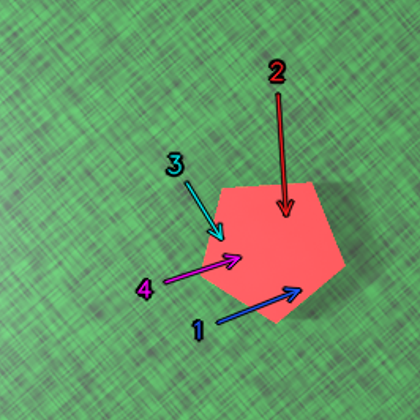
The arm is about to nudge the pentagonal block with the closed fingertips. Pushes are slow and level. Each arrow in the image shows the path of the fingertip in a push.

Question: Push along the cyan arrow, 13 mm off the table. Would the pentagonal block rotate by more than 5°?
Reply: Yes.
